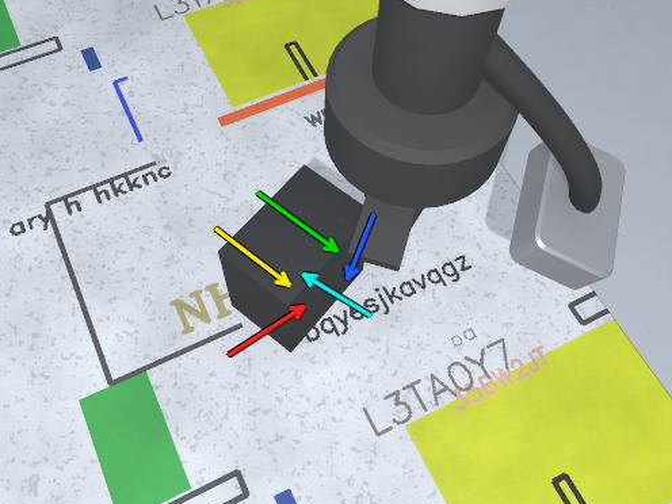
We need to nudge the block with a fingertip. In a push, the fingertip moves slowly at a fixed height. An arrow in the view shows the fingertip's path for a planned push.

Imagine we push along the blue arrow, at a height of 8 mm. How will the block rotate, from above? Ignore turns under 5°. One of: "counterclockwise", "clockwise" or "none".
clockwise
